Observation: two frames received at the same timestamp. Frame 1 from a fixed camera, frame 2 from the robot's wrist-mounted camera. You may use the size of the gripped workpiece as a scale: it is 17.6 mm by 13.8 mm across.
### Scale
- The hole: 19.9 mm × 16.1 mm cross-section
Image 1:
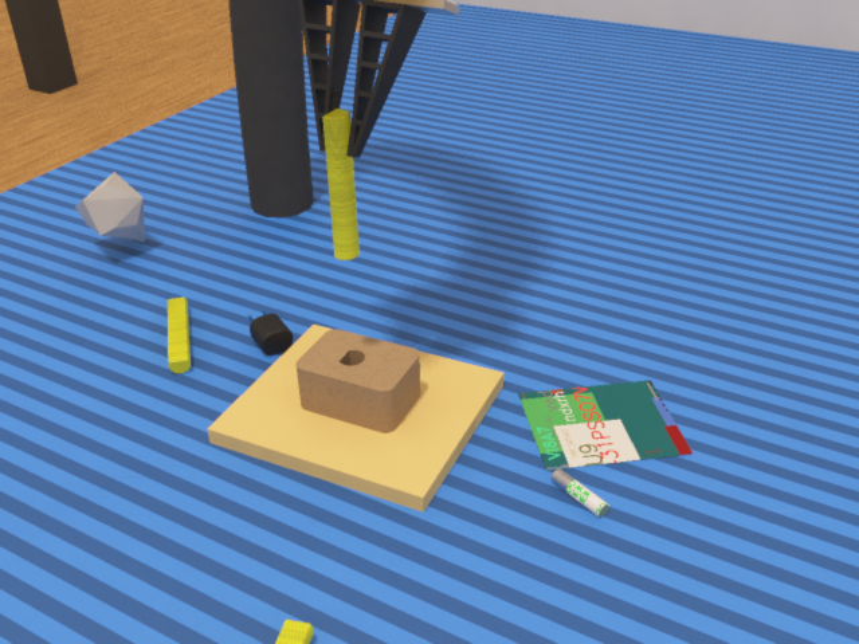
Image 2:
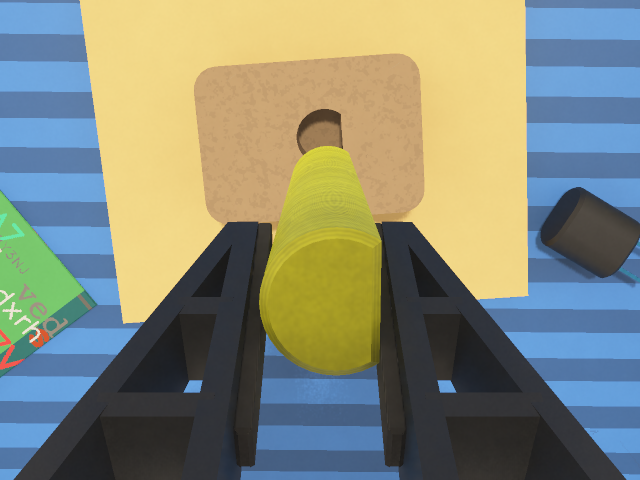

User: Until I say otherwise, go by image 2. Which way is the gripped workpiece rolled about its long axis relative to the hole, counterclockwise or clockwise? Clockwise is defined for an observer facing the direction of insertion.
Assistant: clockwise

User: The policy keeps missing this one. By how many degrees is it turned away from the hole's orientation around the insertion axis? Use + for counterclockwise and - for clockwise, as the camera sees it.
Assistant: -4°

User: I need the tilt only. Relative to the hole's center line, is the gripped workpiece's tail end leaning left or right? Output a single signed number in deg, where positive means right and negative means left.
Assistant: 0

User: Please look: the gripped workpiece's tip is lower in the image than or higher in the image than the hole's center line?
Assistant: lower

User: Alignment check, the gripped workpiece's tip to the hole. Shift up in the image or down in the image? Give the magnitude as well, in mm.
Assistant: 4.0 mm up

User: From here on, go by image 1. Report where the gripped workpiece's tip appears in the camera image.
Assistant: (346, 255)

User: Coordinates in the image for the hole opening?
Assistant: (351, 357)

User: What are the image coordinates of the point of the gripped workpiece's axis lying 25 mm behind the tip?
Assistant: (344, 222)

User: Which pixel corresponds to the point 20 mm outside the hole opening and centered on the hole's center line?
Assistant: (349, 335)

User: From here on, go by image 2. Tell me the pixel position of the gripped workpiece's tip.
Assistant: (327, 181)

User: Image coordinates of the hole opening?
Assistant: (324, 137)

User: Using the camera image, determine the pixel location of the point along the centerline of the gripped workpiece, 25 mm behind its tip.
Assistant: (328, 198)

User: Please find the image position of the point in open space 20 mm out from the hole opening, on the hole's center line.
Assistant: (325, 142)

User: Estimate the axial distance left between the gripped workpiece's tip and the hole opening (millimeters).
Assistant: 83.6

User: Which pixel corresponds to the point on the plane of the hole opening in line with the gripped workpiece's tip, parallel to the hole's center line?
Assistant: (325, 148)

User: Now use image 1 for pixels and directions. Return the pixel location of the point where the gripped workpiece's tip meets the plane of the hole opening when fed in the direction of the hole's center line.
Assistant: (354, 354)

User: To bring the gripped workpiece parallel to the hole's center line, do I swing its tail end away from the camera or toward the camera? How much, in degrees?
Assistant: 0 degrees
